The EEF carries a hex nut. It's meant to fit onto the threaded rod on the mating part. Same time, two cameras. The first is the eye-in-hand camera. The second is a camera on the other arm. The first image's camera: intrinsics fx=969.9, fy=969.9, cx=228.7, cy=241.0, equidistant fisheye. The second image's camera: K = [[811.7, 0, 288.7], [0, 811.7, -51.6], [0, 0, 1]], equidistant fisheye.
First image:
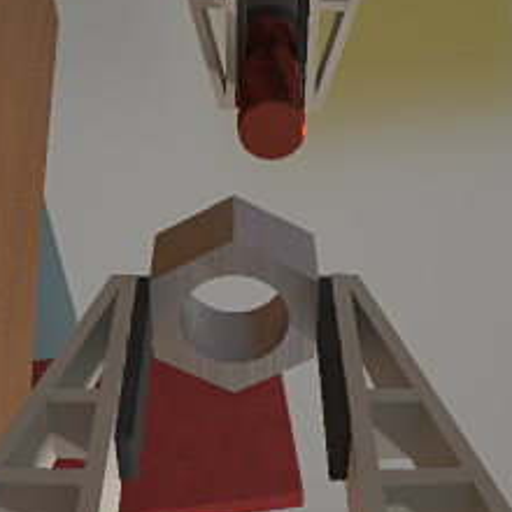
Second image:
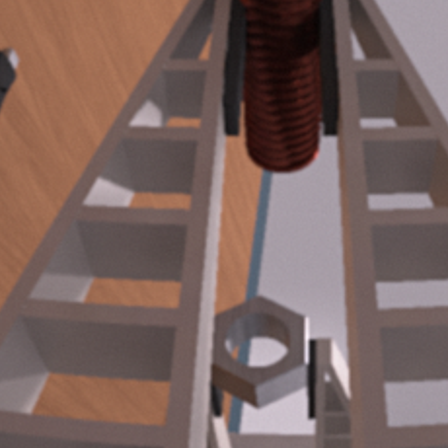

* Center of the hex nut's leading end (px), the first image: [234, 271]
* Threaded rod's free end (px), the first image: [271, 131]
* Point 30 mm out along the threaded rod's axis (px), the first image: [272, 225]
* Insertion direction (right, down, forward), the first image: [0.03, -0.55, 0.83]
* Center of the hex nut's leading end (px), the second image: [258, 339]
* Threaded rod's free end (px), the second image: [282, 147]
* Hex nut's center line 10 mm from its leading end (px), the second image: [260, 362]
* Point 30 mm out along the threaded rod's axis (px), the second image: [283, 258]
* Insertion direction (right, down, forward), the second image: [0.00, -0.84, -0.54]
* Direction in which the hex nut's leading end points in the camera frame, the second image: [-0.02, -0.85, -0.53]
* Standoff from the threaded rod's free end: 50.2 mm
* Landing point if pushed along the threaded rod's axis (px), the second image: [248, 175]
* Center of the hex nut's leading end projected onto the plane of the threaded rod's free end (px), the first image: [242, 99]

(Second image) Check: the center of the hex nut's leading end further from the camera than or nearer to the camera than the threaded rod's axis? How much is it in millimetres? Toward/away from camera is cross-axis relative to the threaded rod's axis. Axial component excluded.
5.7 mm nearer

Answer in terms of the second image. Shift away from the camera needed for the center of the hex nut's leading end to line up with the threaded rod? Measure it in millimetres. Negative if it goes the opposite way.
+5.7
